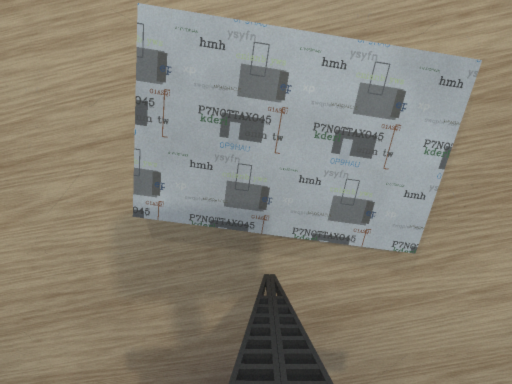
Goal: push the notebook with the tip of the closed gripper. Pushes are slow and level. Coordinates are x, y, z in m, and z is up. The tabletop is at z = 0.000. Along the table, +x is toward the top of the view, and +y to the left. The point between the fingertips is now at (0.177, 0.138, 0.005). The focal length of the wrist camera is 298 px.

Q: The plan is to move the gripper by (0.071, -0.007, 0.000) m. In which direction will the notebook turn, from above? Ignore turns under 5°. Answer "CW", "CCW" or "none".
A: none

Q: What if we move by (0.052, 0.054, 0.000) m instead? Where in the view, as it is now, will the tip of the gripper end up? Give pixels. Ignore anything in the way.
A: (166, 191)
